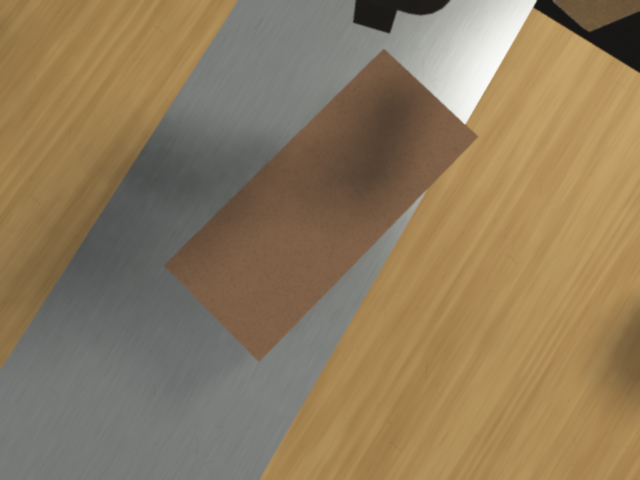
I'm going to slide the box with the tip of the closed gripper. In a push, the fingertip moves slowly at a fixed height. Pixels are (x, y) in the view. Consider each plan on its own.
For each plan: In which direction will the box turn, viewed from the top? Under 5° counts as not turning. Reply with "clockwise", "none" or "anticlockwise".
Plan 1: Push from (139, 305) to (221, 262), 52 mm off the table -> none
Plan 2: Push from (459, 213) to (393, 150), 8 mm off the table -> anticlockwise
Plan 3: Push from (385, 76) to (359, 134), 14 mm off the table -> none
